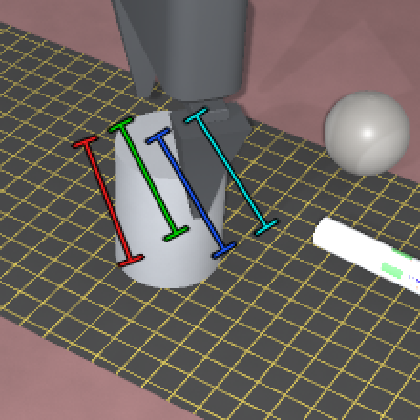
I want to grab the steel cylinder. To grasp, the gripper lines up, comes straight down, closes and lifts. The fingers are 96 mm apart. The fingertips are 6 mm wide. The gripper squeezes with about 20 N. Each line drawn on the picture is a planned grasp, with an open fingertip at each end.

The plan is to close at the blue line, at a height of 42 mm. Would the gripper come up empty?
No
